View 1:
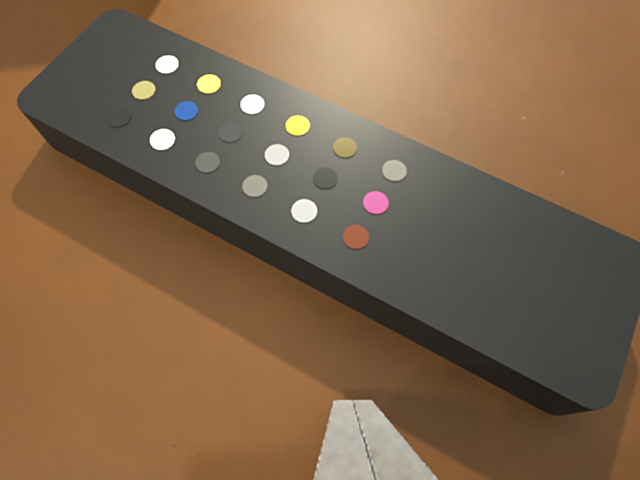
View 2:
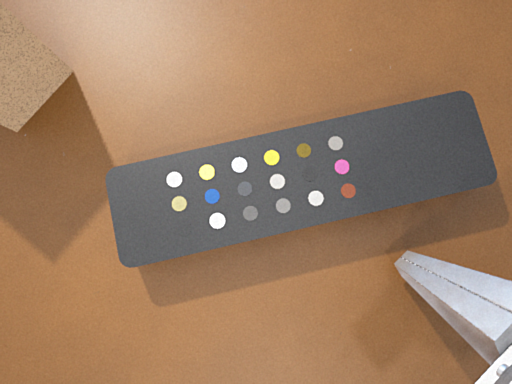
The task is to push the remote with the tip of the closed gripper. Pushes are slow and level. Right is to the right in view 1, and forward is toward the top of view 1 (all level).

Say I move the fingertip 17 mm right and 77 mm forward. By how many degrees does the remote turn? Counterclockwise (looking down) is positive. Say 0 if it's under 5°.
28

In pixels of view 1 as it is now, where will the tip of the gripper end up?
(400, 162)
